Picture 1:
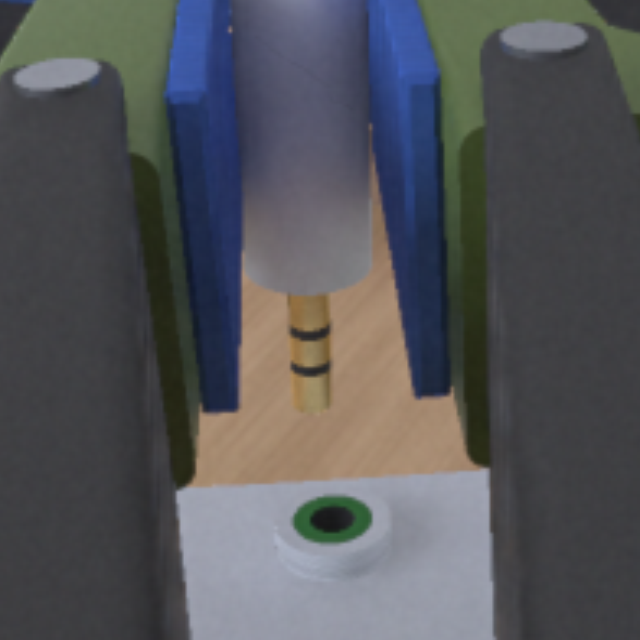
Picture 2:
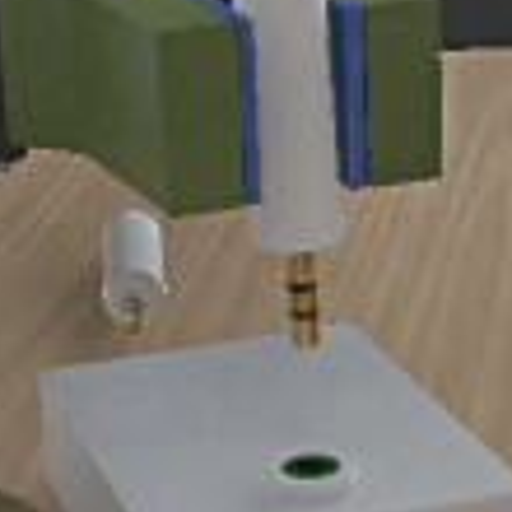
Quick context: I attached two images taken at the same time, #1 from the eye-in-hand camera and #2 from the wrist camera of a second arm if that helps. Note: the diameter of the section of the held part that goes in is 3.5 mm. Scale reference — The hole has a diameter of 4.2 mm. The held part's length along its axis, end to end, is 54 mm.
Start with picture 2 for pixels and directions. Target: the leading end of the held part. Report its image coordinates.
(307, 347)
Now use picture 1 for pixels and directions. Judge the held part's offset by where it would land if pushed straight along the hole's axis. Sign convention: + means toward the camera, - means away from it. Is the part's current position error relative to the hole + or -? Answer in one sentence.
The error is +.
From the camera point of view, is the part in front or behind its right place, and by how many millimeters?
In front, 3 mm
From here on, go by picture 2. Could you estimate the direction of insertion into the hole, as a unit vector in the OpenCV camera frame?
[0.06, 0.93, 0.37]
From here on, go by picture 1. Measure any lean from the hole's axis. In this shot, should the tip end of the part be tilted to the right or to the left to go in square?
It should be tilted to the right.
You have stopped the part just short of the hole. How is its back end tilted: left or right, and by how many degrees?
Right, 2°
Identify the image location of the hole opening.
(332, 519)
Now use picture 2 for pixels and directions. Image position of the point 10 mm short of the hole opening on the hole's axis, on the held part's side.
(308, 390)
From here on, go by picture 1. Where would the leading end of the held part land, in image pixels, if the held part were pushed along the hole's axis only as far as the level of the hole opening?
(322, 538)
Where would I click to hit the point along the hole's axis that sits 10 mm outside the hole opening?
(326, 431)
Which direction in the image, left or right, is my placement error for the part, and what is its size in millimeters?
Left, 1 mm
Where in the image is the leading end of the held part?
(312, 407)
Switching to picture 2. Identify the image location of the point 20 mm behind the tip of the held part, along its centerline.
(294, 189)
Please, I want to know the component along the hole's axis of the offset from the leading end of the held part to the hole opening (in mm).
15
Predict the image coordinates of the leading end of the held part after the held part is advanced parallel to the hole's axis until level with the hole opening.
(311, 457)
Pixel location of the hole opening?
(311, 466)
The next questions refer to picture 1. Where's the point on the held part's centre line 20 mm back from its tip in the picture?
(305, 198)
